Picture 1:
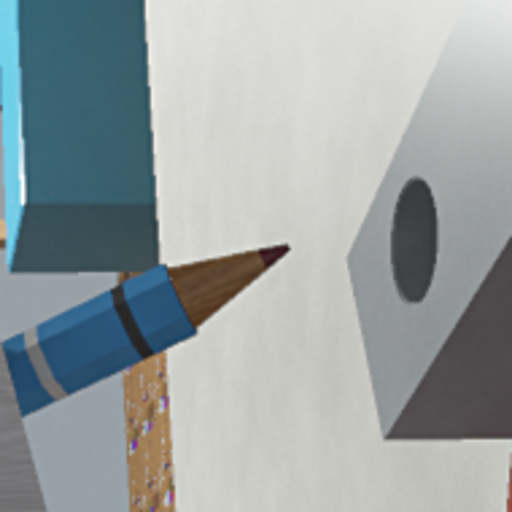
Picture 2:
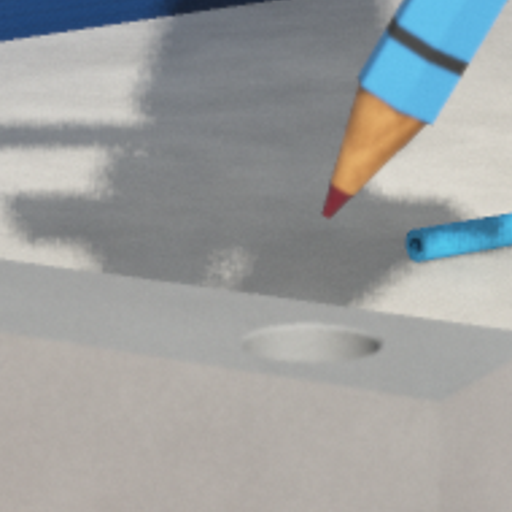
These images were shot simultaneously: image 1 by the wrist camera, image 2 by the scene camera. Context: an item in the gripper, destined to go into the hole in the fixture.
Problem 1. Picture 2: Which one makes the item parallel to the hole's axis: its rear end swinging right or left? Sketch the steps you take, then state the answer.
Leading end at [325, 216]
20 mm back along its center line: [429, 42]
If it were straight, that would be at [327, 15]
The difference has a component of 102.3 px right
At about 10.31 px/mm, that's 102.3 / 10.31 = 9.9 mm
Its rear end leans asin(9.9 / 20) = 30° that way, so its leading end points left
Final answer: left
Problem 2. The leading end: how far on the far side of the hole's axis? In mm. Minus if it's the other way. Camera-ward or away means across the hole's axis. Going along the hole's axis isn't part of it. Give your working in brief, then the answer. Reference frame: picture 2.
Picture 2: leading end at [325, 216], hole at [310, 342]
Picture 1: leading end at [289, 246], hole at [413, 241]
Let g be the gap along the axis, d the offset away from picture 2's camera, and s the offset to the right in picture 2
s ≈ 1.4 mm
In picture 2 it looks 12.5 mm out along the axis: 0.96 g + 0.26 d = 12.5
In picture 1 it looks 13.5 mm out along the axis: 0.94 g - 0.31 d + 0.15 s = 13.5
Solving: g = 13.5 mm, d = -1.9 mm
Final answer: -1.9
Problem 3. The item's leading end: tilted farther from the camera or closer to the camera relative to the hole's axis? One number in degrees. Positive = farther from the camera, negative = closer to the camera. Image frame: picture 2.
+1
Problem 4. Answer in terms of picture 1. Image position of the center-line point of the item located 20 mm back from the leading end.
[130, 323]
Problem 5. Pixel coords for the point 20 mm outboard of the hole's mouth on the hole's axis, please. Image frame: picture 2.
[311, 148]
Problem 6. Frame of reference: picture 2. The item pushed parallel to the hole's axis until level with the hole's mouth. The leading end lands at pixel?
[325, 347]
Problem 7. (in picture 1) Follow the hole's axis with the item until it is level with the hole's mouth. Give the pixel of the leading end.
[405, 246]
